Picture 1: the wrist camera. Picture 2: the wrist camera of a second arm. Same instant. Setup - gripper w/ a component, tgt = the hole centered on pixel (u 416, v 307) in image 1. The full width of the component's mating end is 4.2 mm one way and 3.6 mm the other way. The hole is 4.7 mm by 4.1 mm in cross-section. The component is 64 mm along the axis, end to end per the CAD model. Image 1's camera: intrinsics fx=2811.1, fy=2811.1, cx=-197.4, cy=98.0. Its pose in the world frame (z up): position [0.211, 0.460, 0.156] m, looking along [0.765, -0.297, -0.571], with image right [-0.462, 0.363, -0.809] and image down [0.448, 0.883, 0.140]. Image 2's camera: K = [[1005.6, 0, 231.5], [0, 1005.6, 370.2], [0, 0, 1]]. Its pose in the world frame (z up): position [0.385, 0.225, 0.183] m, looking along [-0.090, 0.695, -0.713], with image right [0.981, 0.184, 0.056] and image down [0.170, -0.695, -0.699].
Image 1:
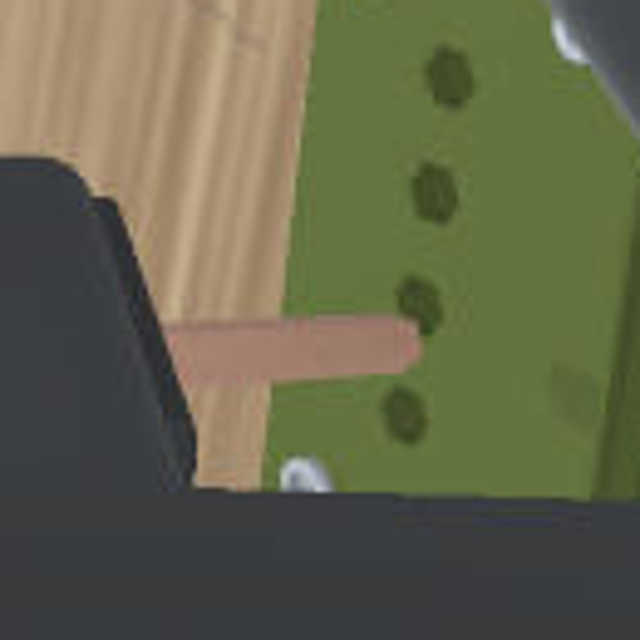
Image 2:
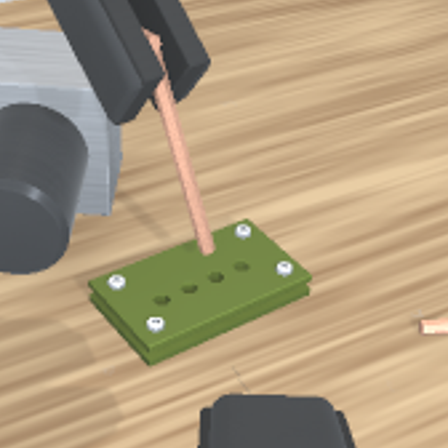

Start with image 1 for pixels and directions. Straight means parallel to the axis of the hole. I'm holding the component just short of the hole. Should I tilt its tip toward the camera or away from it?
Toward the camera.
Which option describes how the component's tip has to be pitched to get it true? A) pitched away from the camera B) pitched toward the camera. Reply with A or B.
B
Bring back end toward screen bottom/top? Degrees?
Toward screen bottom, 7°
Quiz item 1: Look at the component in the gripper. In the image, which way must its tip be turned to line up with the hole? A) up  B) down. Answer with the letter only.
A
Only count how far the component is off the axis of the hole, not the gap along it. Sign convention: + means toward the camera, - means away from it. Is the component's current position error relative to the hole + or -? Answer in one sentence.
The error is +.
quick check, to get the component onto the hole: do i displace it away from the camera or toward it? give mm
away from the camera, 3.5 mm
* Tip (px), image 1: (399, 342)
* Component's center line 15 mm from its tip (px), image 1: (275, 349)
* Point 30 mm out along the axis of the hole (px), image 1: (103, 391)
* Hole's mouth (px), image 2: (215, 276)
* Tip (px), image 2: (207, 250)
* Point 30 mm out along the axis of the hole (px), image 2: (221, 183)
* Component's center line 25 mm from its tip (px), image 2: (186, 174)
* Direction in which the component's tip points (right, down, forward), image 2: [0.20, 0.67, 0.71]
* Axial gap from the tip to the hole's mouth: 6.2 mm
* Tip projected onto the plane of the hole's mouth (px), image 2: (206, 268)
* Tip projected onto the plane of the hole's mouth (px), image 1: (459, 326)
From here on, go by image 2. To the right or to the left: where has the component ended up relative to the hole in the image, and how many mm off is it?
To the left, 2.5 mm
